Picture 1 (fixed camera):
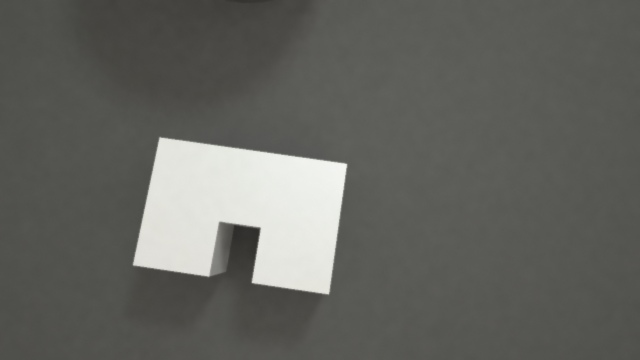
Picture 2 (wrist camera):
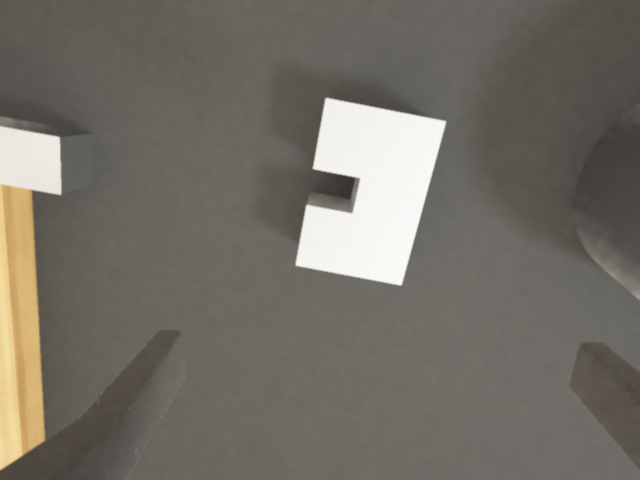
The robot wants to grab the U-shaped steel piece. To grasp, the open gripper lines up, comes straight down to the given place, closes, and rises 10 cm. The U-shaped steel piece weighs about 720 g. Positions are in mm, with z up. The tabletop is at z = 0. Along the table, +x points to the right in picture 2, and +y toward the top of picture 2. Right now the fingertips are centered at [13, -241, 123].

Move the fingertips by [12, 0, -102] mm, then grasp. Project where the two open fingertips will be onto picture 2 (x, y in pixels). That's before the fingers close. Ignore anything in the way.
[289, 227] and [477, 231]

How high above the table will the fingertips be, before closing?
21 mm

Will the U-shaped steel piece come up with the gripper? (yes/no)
yes
